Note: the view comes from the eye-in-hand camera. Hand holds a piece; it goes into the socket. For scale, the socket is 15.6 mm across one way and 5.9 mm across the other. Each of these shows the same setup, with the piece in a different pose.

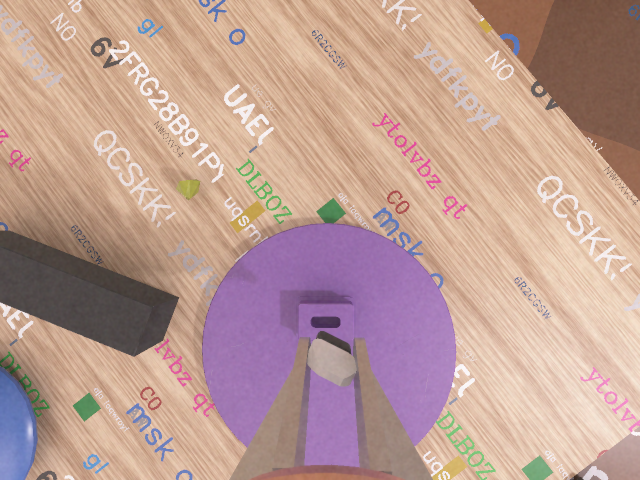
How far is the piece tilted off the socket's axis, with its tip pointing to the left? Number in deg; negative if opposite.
-2
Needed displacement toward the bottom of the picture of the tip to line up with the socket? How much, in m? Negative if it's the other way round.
-0.0001
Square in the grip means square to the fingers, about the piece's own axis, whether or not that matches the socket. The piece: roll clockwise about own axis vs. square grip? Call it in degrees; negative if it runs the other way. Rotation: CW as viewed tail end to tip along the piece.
25
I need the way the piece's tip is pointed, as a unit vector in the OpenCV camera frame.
[0.07, 0.04, 1.00]

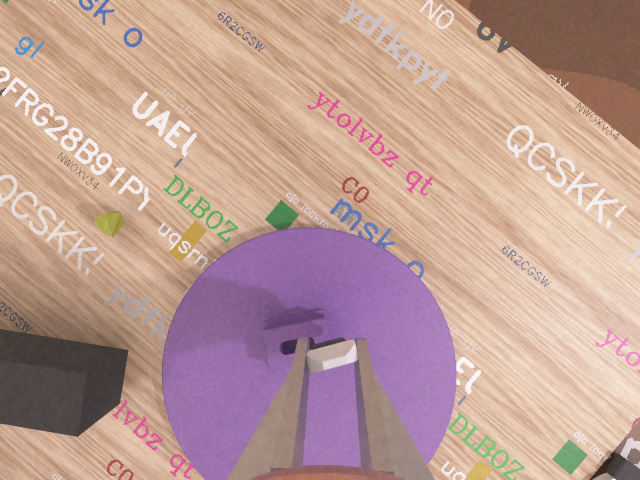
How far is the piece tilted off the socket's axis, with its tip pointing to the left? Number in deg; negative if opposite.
1
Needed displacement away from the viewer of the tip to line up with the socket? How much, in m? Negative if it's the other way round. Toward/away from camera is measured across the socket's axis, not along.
0.0043
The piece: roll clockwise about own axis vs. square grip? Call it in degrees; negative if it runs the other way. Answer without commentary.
-15
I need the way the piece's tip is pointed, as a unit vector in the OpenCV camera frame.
[-0.02, 0.21, 0.98]

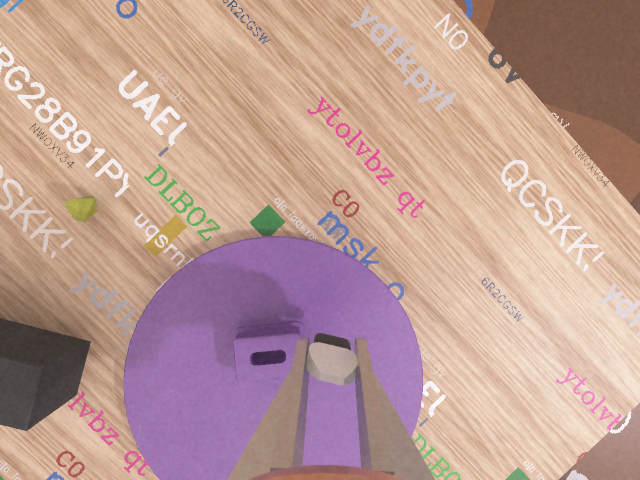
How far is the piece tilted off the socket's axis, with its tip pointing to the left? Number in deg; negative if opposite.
-5
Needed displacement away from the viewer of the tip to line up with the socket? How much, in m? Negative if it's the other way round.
0.0115
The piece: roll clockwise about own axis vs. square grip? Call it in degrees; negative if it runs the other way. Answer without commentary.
12
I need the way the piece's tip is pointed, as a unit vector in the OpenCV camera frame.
[0.04, 0.02, 1.00]

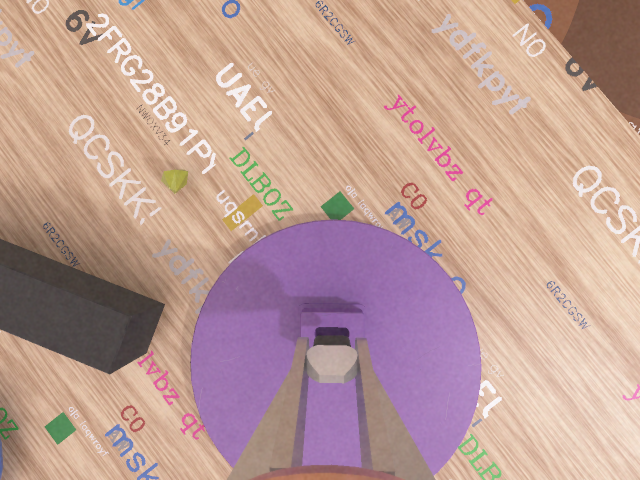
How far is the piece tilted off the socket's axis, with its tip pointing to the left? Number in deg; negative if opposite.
0
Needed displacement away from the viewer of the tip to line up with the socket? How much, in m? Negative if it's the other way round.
0.0000
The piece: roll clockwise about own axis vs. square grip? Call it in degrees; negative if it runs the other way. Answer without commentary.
0
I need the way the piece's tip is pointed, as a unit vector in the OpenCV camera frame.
[0.04, 0.02, 1.00]

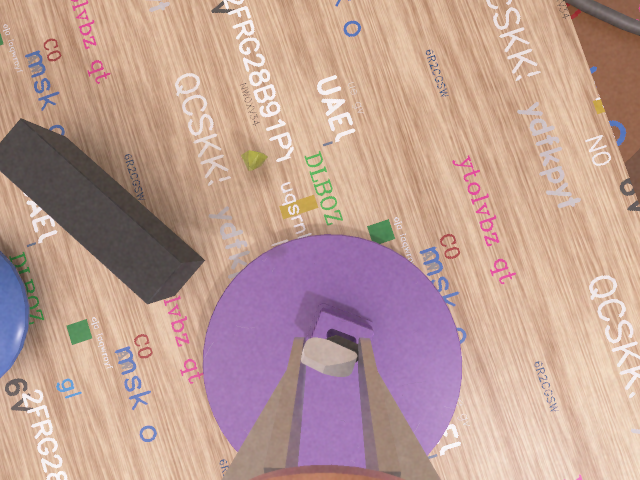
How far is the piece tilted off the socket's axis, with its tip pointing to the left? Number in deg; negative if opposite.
-19
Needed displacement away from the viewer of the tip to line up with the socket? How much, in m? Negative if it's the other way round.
0.0054
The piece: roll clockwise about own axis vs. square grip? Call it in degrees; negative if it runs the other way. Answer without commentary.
19
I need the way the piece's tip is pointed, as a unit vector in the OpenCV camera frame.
[0.38, 0.16, 0.91]

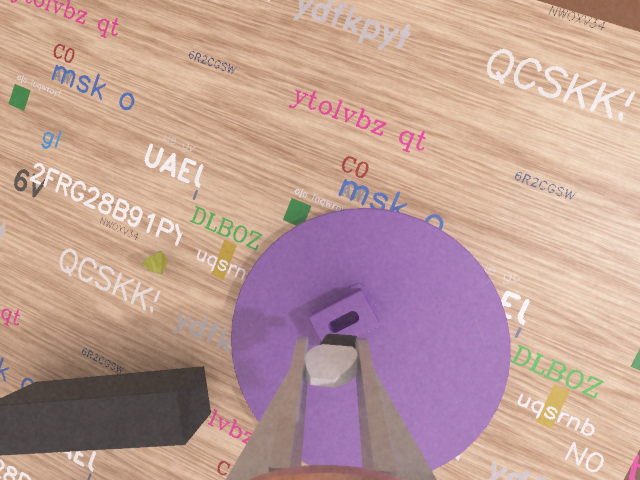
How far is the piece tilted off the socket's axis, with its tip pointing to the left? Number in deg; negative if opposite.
-6
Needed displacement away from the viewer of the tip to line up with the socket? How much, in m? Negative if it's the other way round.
-0.0016
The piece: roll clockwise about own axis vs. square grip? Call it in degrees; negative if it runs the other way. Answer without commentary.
0
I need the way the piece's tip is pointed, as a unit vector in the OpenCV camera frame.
[0.24, -0.03, 0.97]

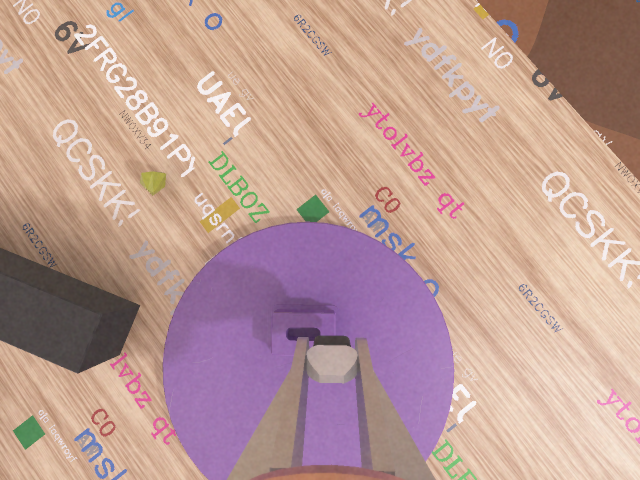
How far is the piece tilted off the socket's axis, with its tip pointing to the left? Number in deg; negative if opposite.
0
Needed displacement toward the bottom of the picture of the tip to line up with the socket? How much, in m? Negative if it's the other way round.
-0.0003
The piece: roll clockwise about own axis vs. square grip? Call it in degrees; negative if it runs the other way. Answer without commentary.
0
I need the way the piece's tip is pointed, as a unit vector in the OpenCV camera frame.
[0.04, 0.02, 1.00]

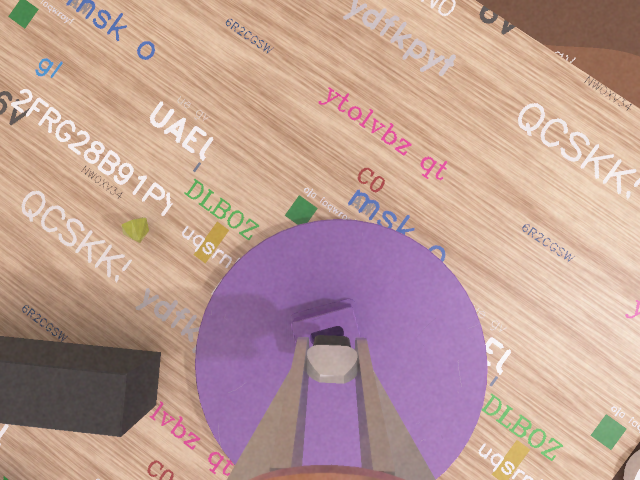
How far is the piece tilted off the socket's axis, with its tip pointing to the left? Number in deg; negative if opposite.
0
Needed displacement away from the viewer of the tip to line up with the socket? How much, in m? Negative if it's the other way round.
0.0007
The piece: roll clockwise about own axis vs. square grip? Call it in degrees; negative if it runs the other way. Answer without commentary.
2
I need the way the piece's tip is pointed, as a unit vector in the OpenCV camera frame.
[0.04, 0.02, 1.00]
